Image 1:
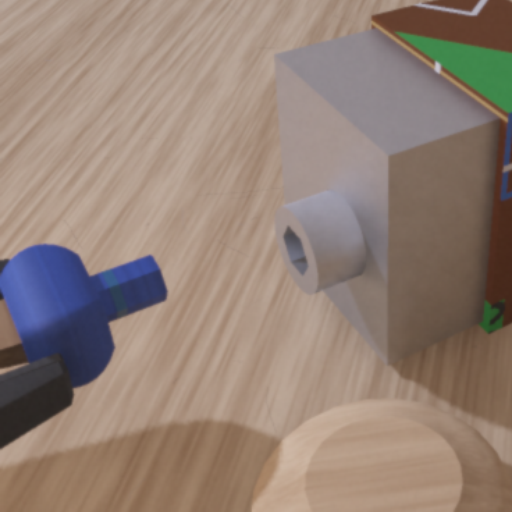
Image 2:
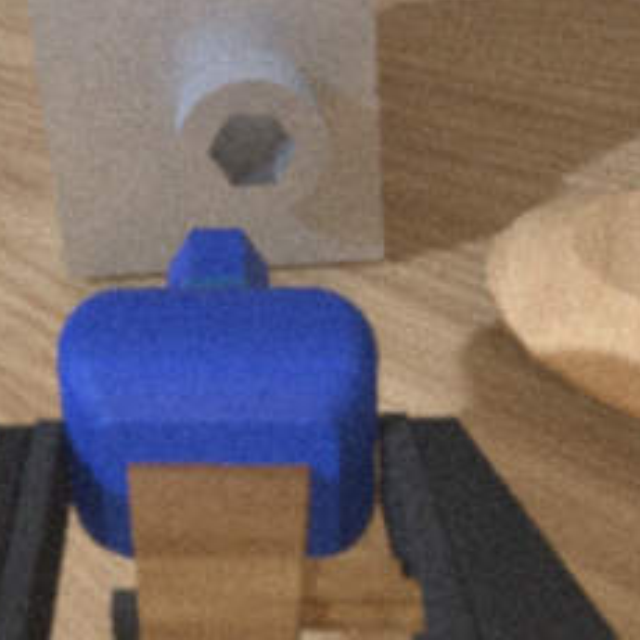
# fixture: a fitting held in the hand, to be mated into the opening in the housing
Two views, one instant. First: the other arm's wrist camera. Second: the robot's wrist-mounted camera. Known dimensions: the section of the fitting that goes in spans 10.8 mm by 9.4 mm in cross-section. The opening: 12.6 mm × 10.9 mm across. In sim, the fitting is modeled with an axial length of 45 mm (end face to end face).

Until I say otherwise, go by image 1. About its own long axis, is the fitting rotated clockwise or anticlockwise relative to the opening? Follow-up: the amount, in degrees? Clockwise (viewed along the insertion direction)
2° clockwise
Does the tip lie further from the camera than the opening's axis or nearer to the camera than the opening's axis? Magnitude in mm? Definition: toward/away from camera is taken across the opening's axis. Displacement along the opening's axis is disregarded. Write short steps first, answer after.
Image 1: tip at [159, 277], opening at [295, 250]
Image 2: tip at [218, 263], opening at [252, 150]
Let g be the gap along the axis, d the offset away from image 1's camera, and s the offset downward in image 1
s ≈ -4.9 mm
In image 1 it looks 29.0 mm out along the axis: 0.94 g + 0.33 d = 29.0
In image 2 it looks -5.3 mm across the axis (right is positive): -0.79 d + 0.62 s = -5.3
Solving: g = 29.8 mm, d = 2.9 mm
Final answer: 2.9 mm further
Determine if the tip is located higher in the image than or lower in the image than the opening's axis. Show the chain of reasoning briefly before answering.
Tip at [159, 277], opening at [295, 250]
Gap along the axis ≈ 29.8 mm
Pushed straight in, it lands at [284, 232]
Its miss has a component of 21.4 px toward the top of the picture
Scale that way ≈ 4.35 px/mm
Offset = 21.4 / 4.35 = 4.9 mm
Final answer: higher
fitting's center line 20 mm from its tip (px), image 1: [64, 312]
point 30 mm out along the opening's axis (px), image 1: [168, 298]
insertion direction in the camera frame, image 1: [0.82, -0.30, 0.49]
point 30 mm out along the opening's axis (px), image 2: [268, 276]
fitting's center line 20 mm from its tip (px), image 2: [218, 401]
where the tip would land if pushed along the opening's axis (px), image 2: [213, 141]
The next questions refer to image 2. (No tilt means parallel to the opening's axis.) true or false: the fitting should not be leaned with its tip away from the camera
false
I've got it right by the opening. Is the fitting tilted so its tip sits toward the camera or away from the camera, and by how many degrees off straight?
Tip toward the camera, 2°
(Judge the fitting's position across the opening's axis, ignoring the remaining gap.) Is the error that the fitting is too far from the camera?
No
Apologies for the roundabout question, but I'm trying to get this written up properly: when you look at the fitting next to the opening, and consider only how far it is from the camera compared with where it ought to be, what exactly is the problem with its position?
It's too close to the camera
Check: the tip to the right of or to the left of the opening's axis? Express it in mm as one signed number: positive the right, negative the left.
-5.3
